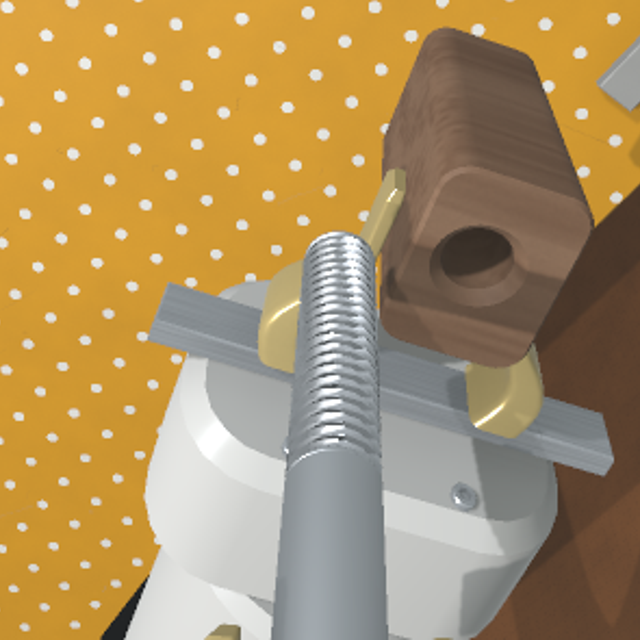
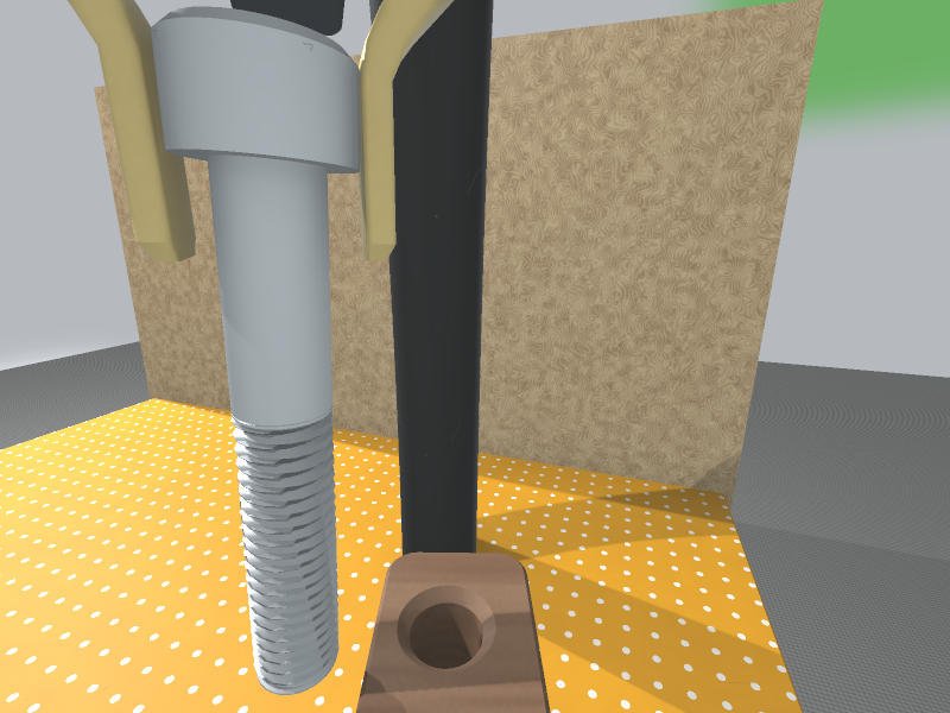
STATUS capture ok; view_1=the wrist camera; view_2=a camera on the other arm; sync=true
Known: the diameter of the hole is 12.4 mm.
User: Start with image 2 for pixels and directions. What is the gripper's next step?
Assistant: Tilt the gripped screw's back end 2 degrees to the left, pivoting on its tip. Move the gripped screw 23.1 mm to the right and 1.4 mm further from the camera. Then guide it straight in.
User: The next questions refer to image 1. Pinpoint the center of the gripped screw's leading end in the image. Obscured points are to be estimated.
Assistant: (339, 259)
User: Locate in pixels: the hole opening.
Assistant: (478, 266)
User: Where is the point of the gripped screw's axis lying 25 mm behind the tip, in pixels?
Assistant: (336, 376)
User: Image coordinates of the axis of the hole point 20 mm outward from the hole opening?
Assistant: (492, 358)
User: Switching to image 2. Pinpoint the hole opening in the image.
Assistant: (446, 624)
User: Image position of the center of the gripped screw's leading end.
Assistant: (298, 658)
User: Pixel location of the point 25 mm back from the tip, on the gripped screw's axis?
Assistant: (290, 518)
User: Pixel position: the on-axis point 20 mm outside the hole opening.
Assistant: (448, 524)
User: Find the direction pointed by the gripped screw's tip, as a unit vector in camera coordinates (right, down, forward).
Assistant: [-0.07, 0.95, 0.29]
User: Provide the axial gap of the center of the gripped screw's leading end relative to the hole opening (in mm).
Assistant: 0.4 mm
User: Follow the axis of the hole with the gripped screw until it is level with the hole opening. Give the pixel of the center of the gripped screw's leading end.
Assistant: (298, 660)
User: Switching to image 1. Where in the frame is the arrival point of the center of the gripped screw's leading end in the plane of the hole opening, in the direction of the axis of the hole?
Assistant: (339, 257)
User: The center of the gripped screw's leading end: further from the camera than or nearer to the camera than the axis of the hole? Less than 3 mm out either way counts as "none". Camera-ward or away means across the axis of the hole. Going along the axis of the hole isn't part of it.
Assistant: none
